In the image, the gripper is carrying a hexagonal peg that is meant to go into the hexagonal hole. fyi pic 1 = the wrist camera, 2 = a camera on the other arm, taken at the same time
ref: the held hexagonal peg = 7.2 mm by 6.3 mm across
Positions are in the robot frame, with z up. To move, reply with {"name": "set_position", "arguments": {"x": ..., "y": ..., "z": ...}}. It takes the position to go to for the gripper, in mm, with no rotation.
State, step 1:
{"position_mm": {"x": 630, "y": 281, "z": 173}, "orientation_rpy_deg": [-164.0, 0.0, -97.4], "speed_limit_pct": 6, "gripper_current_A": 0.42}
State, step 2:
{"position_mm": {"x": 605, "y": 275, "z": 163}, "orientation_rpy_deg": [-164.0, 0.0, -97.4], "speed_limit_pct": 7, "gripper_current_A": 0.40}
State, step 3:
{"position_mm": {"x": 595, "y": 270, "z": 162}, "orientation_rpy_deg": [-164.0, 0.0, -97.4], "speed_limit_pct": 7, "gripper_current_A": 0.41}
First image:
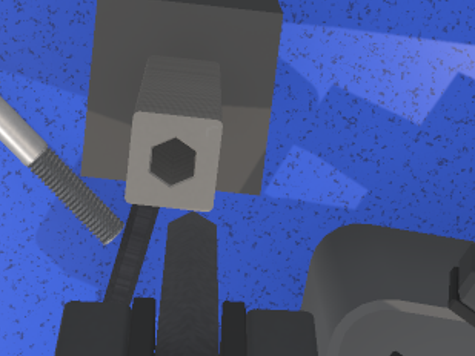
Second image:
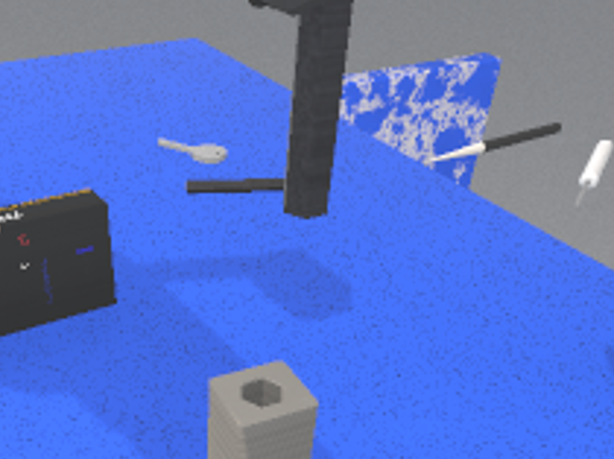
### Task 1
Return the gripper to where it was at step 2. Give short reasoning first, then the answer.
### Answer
Now at {"x": 595, "y": 270, "z": 162}
Move by {"x": 10, "y": 5, "z": 1}
x: 595 + 10 = 605
y: 270 + 5 = 275
z: 162 + 1 = 163
=> {"name": "set_position", "arguments": {"x": 605, "y": 275, "z": 163}}
